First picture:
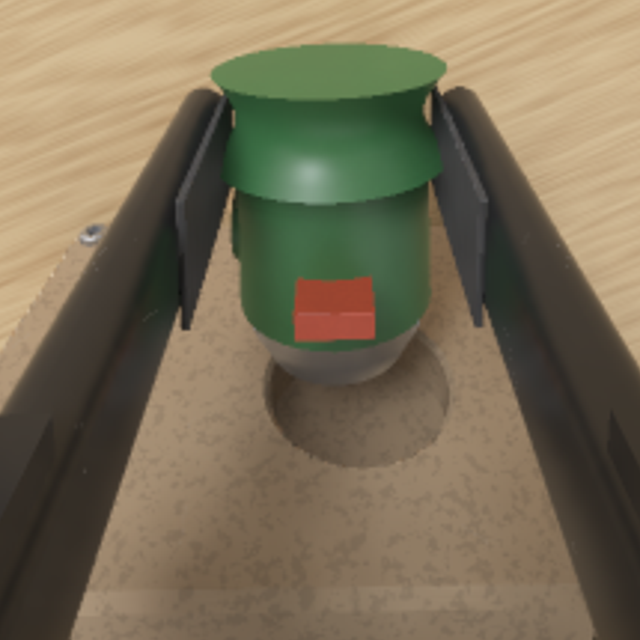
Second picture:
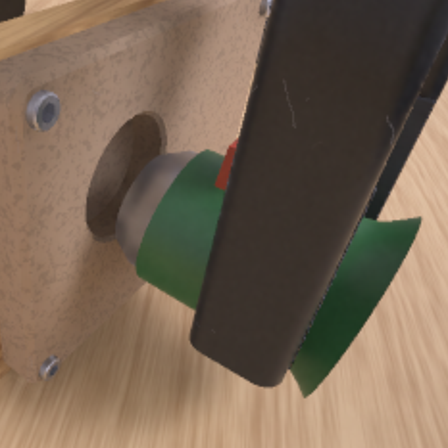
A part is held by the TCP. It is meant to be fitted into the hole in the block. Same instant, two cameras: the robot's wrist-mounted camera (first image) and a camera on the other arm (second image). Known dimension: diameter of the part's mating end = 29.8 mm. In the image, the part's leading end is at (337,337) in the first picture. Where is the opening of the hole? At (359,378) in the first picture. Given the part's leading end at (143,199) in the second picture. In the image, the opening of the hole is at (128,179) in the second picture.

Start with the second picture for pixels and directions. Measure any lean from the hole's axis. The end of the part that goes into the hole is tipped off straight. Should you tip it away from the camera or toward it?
away
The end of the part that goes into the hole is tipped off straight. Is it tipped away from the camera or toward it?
toward
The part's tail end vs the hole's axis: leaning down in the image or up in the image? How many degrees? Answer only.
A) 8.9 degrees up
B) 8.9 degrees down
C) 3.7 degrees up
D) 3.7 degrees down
D
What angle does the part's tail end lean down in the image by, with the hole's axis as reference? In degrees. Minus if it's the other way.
3.7
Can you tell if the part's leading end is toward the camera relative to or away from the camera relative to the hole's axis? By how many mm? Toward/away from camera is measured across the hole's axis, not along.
away, 7 mm
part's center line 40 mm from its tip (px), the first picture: (330,116)
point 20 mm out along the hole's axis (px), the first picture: (359,270)
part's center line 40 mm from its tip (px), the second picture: (312,285)
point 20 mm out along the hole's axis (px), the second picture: (209,212)
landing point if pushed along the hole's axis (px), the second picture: (135,195)
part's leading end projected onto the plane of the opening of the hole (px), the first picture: (337,349)
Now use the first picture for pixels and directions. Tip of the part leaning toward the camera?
Yes
